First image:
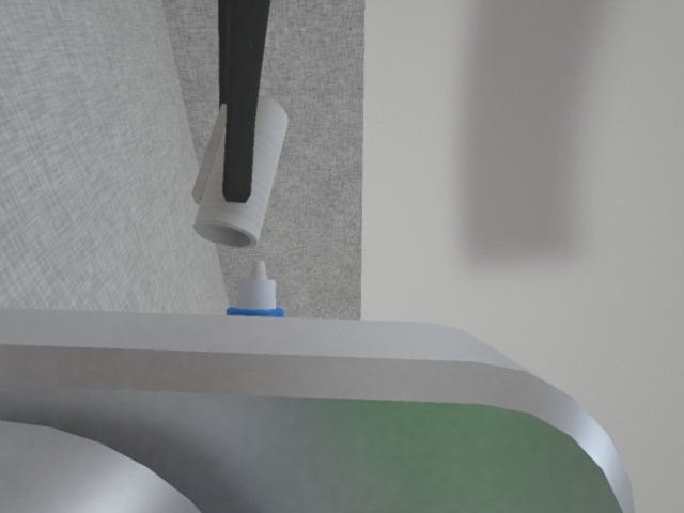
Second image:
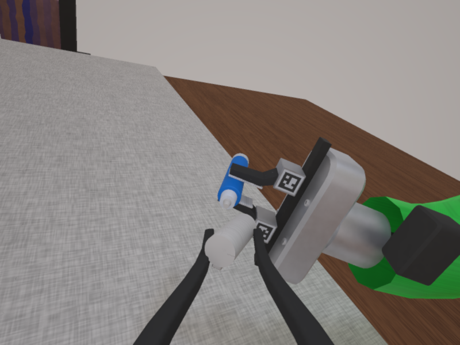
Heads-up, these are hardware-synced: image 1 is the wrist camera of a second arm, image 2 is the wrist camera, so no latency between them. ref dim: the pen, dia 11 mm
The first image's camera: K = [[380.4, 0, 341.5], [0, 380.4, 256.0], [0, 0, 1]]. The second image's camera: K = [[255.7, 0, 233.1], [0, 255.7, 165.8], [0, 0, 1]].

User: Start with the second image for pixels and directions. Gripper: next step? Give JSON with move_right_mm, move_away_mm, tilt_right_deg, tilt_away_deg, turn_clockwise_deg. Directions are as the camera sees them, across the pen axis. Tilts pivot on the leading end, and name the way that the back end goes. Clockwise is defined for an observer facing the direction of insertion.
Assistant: {"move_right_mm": -13.6, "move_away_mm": -7.5, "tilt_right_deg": 16, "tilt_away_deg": 10, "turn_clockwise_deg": 0}
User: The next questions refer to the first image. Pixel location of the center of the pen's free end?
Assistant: [258, 261]
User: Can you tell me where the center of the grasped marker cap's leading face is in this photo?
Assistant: [225, 236]
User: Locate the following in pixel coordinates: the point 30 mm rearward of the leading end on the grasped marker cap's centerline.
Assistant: [254, 137]
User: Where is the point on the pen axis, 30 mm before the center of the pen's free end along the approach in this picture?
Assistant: [263, 157]
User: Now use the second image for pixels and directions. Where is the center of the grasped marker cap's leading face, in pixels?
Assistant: [244, 226]
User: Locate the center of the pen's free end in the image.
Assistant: [226, 206]
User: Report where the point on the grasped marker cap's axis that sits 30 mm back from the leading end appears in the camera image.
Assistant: [225, 245]
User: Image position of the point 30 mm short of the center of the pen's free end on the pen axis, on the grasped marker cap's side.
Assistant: [217, 234]
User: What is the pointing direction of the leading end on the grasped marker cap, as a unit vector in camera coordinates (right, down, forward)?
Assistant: [0.35, -0.10, 0.93]
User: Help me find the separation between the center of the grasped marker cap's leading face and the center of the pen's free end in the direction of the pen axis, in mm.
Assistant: 5 mm
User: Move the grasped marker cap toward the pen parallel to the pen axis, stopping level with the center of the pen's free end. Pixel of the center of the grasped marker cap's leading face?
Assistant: [244, 221]
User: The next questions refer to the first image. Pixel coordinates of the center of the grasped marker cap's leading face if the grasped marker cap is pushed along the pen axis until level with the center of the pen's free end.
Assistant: [224, 256]
